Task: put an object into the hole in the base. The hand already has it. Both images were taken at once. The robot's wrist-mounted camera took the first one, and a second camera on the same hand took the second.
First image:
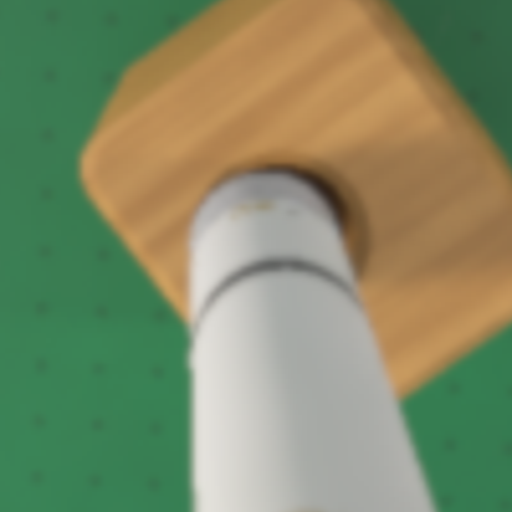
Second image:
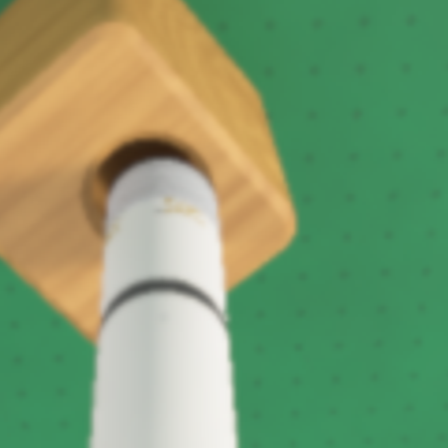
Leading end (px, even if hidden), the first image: x=263, y=242
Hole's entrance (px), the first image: x=281, y=239
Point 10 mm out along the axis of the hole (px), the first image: x=281, y=259
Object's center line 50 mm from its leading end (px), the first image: x=287, y=376
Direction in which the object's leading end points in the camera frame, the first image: [-0.01, -0.14, 0.99]
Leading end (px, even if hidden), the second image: x=162, y=209
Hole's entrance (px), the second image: x=147, y=195
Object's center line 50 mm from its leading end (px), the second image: x=163, y=369
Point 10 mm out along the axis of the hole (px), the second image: x=150, y=221
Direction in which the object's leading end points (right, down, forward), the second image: [-0.01, -0.63, 0.78]
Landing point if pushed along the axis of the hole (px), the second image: x=160, y=197
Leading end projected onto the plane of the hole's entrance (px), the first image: x=264, y=233
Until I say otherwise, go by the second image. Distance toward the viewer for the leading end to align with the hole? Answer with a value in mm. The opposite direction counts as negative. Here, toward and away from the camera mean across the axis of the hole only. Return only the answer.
1
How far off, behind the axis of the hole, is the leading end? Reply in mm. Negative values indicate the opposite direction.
1
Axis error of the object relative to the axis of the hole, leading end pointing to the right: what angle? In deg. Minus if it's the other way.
3
